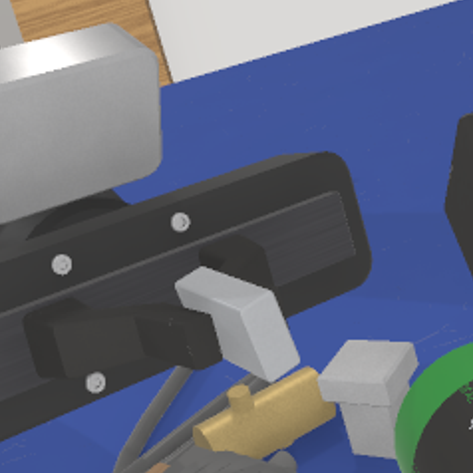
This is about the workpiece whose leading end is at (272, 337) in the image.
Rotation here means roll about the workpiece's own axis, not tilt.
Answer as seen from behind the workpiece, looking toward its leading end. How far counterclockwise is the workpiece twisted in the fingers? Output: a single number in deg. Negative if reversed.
-10.5

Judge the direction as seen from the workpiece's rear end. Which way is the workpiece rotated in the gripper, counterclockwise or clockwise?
clockwise
